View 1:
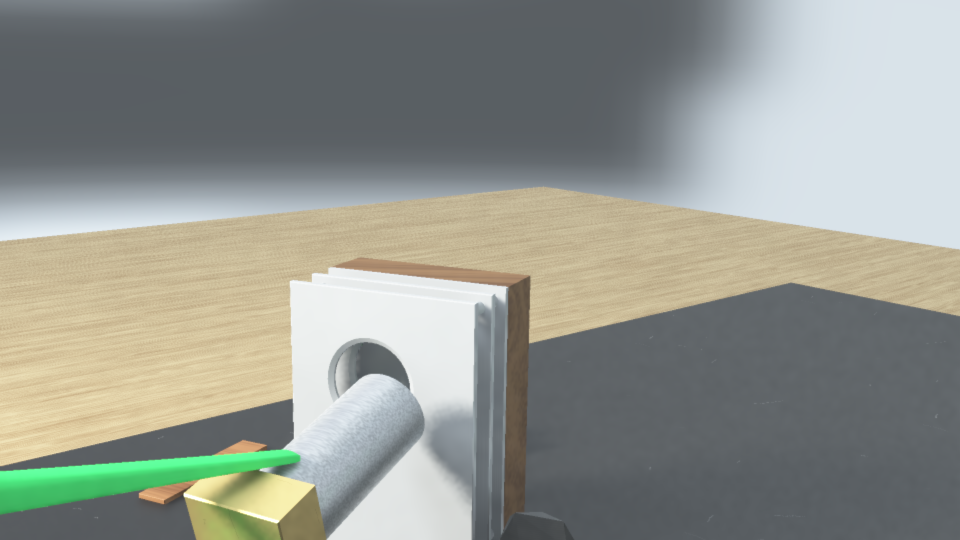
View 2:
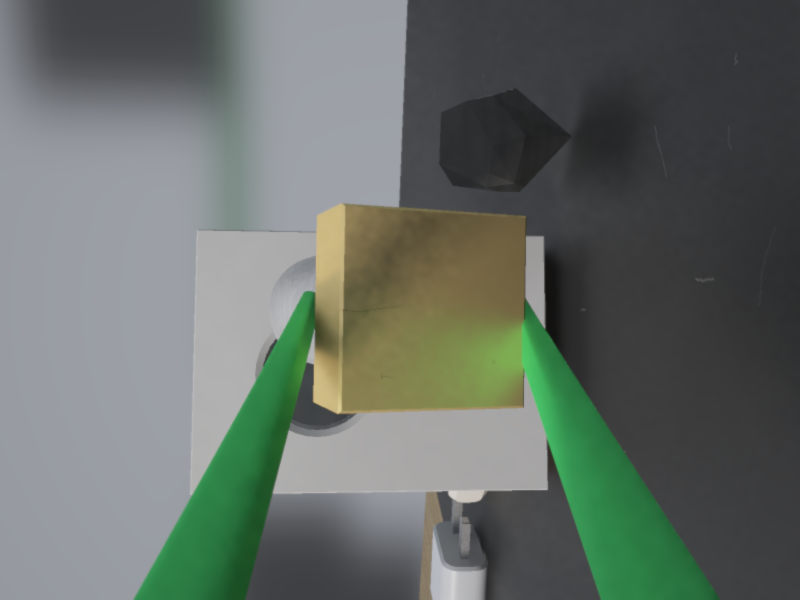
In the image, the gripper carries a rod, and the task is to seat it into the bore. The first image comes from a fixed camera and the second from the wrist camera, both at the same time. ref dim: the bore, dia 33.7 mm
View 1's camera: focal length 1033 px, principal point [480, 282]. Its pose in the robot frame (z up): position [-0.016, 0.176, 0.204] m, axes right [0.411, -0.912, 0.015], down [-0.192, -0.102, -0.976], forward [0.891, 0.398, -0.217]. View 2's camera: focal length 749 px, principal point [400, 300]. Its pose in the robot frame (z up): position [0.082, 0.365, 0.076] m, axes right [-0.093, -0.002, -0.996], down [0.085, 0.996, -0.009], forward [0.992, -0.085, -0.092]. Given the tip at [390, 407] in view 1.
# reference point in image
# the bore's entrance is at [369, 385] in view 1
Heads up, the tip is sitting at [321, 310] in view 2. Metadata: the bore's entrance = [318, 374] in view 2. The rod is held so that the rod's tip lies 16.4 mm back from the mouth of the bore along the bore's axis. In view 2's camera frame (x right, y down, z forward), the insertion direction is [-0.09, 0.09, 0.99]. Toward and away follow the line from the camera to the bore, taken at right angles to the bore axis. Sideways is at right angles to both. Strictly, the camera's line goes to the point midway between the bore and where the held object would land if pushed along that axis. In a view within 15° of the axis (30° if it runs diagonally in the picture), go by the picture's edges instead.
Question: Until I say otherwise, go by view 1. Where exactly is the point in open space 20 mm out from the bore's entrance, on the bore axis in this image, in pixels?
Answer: [342, 401]
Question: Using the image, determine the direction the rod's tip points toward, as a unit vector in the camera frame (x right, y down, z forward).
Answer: [0.46, -0.43, 0.78]
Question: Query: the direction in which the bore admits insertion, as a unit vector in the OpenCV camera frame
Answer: [0.41, -0.19, 0.89]
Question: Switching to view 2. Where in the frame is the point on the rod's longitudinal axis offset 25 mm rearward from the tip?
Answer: [345, 310]
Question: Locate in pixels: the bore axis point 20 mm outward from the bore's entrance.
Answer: [317, 374]
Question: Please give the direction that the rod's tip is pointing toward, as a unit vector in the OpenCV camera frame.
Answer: [-0.34, 0.01, 0.94]
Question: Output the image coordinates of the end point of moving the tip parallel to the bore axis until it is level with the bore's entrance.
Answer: [321, 314]
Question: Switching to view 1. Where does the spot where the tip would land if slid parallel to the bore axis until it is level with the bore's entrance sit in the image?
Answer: [412, 394]
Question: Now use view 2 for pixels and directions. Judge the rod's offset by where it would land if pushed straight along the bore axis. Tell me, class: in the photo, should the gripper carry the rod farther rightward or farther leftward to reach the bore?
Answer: It should carry it farther leftward.
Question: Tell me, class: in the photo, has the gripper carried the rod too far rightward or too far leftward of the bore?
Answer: It has carried it too far rightward.
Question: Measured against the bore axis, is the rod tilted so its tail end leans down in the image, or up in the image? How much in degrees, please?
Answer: 4° down
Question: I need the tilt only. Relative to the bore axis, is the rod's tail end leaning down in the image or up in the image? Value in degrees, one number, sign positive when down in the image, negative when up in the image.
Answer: 4
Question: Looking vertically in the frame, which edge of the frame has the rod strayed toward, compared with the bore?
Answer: The top edge
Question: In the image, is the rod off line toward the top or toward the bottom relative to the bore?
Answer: Toward the top
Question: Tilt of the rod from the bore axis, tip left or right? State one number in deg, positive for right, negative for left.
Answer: -15
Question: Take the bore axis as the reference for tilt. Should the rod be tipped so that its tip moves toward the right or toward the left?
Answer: Its tip should move toward the right.
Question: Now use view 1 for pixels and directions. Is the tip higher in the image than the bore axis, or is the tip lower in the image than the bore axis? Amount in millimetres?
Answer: 11 mm lower
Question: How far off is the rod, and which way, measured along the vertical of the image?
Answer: 11 mm toward the bottom
